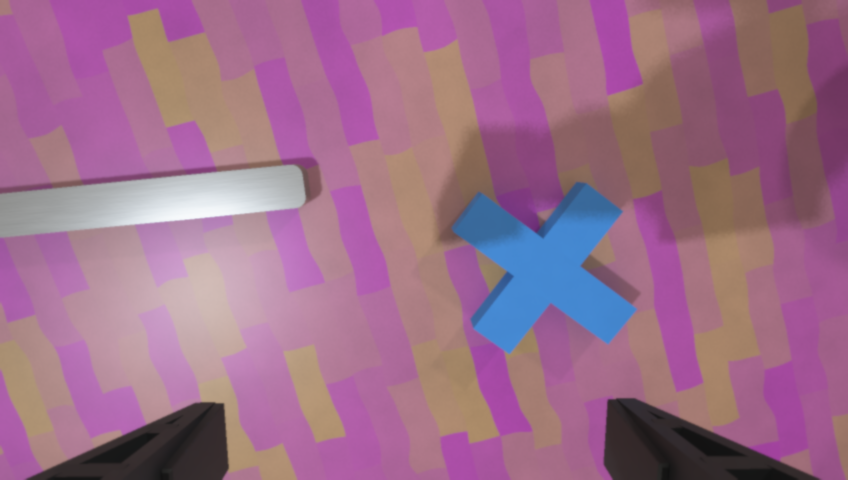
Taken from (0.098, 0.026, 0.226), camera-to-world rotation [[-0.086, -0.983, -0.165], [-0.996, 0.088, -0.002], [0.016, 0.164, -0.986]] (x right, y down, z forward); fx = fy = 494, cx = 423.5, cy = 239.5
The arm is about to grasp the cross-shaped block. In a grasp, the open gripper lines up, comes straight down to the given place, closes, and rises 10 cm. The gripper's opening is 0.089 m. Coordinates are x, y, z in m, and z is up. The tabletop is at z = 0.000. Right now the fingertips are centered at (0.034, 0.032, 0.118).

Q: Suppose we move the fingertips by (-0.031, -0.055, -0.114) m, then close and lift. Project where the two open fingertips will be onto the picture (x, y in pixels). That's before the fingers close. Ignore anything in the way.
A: (444, 351) and (631, 350)

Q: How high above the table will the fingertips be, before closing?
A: 0.004 m

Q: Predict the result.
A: It slips out as the fingers close.

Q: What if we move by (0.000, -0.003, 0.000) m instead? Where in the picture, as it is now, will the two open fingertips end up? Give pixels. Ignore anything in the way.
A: (240, 434) and (617, 430)

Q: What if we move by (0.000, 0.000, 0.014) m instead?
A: (202, 472) and (629, 467)

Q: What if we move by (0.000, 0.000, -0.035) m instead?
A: (270, 372) and (561, 369)

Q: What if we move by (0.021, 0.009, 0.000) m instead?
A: (174, 354) and (563, 351)

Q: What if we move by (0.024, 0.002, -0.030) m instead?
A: (246, 300) and (556, 298)

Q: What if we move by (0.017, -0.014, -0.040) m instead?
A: (312, 309) and (598, 307)

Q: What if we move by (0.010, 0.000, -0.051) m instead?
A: (280, 323) and (546, 321)

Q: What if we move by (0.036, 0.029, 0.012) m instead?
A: (33, 314) and (479, 311)
